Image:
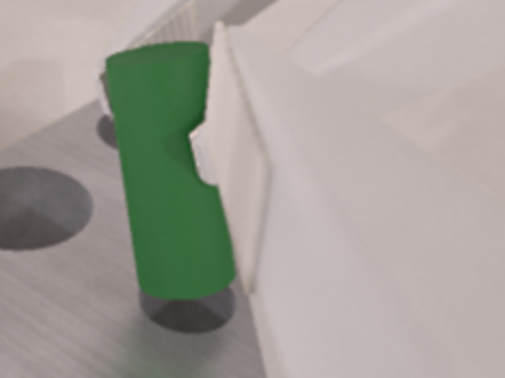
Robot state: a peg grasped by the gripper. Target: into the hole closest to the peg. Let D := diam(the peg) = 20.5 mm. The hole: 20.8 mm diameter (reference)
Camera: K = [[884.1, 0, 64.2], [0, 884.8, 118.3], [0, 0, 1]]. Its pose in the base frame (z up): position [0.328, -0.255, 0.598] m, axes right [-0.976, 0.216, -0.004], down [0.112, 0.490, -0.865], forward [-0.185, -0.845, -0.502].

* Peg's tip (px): (186, 276)
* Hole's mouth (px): (187, 299)
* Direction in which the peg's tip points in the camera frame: [0.16, 0.96, 0.25]
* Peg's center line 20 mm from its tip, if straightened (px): (193, 197)
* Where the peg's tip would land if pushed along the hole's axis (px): (184, 302)
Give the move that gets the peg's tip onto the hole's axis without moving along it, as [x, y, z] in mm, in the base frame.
[-0.9, -0.8, 0.0]
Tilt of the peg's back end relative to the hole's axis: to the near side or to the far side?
Far side
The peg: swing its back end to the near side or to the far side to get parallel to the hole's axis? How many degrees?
14 degrees to the near side
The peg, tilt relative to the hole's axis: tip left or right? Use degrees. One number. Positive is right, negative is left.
11
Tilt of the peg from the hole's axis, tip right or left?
Right
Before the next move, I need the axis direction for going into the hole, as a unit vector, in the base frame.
[0.00, 0.00, -1.00]
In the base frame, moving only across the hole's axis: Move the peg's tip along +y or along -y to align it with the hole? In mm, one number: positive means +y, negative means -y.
-0.8
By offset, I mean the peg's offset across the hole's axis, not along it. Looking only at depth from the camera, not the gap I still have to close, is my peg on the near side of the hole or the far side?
It's on the near side.
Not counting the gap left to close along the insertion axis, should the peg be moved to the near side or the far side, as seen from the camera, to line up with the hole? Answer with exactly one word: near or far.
far
